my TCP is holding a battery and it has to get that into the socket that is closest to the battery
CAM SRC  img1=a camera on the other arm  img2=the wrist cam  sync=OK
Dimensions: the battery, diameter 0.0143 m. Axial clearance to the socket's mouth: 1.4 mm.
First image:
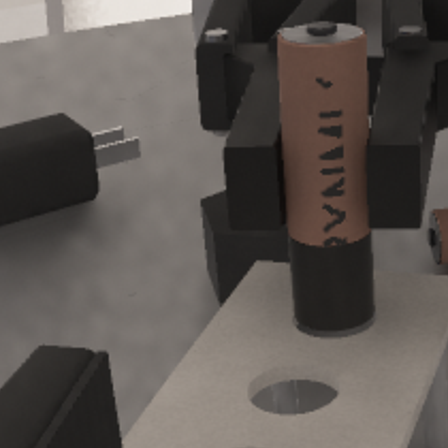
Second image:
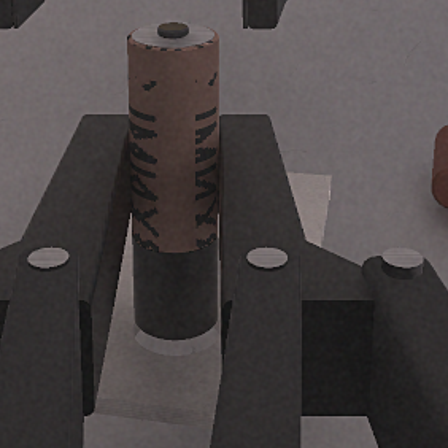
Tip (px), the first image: (334, 313)
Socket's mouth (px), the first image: (334, 317)
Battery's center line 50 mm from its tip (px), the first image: (321, 32)
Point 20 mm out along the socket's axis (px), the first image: (328, 212)
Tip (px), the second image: (176, 316)
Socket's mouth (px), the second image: (177, 328)
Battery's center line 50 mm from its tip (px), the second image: (173, 34)
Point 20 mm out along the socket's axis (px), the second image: (176, 221)
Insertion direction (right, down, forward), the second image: [0.00, 0.96, 0.27]
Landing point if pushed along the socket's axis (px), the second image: (176, 324)
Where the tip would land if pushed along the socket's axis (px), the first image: (335, 320)
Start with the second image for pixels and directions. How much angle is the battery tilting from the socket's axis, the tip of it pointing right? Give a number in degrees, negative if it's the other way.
0
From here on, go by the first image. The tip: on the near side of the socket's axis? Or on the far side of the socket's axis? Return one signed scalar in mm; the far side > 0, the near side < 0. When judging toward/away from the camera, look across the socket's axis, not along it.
-1
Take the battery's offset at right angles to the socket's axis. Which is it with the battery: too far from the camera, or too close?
Too close to the camera, 1 mm.
